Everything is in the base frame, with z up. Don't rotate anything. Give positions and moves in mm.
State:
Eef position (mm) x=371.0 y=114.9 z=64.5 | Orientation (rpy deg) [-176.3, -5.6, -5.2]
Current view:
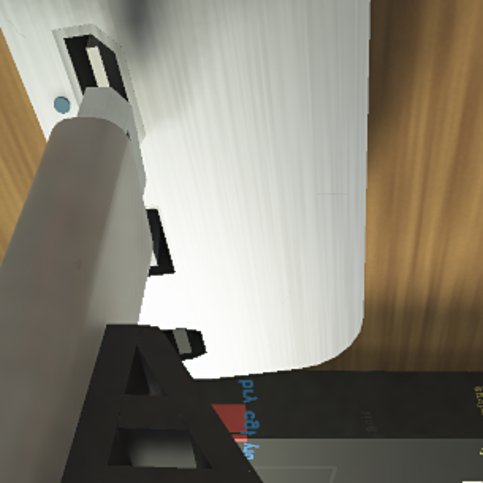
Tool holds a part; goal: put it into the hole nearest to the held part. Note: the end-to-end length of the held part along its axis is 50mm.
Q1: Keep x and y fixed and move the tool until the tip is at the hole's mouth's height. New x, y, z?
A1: x=371.0 y=114.9 z=56.6
